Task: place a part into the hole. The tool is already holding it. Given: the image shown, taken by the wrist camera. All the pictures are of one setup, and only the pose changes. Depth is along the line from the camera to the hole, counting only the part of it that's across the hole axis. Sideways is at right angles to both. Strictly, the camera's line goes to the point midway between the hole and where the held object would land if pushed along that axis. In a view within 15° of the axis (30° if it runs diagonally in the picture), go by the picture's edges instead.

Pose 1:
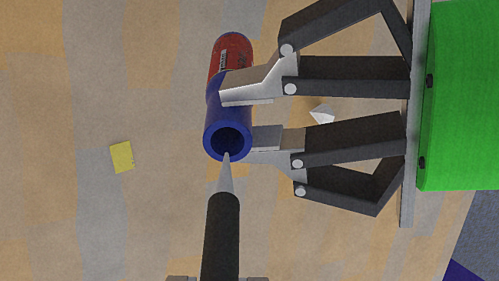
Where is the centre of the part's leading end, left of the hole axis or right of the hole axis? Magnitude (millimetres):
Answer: 0.0 mm
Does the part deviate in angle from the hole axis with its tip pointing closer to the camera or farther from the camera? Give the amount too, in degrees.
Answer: 0°
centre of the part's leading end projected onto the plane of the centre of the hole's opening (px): (227, 142)

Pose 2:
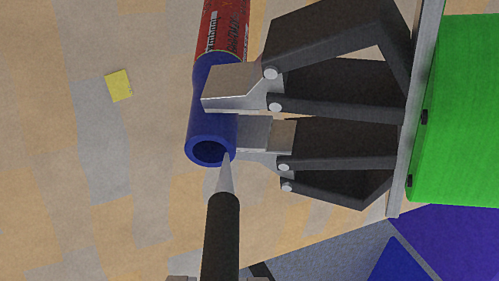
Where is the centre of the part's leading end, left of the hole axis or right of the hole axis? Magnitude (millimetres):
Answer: 6.5 mm right
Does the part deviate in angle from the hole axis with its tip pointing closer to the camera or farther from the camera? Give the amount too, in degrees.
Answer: 19° farther
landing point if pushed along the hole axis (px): (226, 152)

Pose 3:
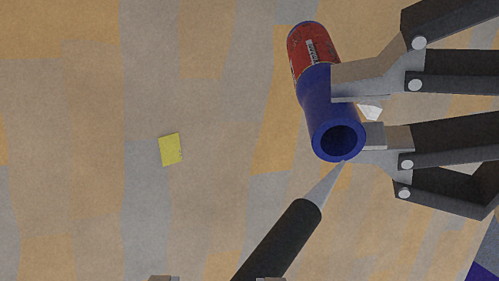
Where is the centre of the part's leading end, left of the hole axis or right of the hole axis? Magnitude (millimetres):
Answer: 0.6 mm left
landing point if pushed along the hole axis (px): (338, 145)

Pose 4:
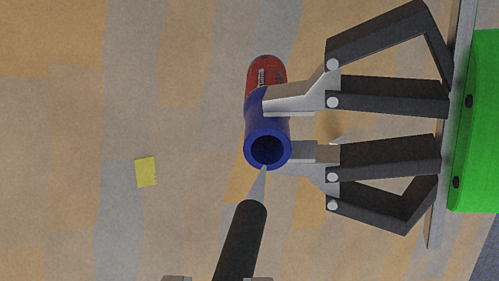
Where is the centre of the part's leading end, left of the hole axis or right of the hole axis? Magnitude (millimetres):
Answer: 1.0 mm left
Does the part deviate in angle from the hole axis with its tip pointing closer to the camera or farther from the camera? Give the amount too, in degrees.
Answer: 1° closer
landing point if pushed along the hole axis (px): (264, 149)

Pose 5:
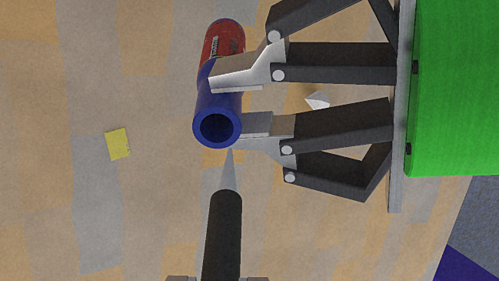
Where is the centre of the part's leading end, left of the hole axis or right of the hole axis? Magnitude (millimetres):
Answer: 5.8 mm right
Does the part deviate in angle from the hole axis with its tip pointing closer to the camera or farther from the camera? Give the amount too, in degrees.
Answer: 0°
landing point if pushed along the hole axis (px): (231, 131)

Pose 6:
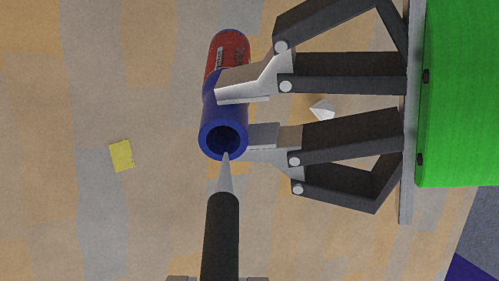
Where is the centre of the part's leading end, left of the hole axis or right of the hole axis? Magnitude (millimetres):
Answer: 1.4 mm right
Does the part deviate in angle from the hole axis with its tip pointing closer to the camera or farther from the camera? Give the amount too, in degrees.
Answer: 0°
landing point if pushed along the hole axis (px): (226, 142)

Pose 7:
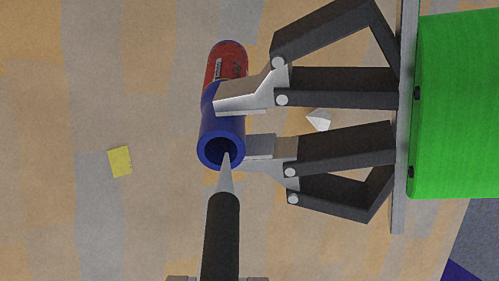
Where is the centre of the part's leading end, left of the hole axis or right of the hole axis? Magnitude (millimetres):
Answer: 2.4 mm right
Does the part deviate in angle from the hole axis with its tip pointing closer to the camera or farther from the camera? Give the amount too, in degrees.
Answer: 0°
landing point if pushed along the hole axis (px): (227, 140)

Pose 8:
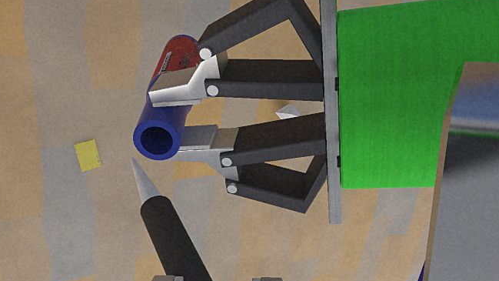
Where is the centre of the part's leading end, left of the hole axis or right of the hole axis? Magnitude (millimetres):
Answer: 6.5 mm left
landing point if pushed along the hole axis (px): (143, 129)
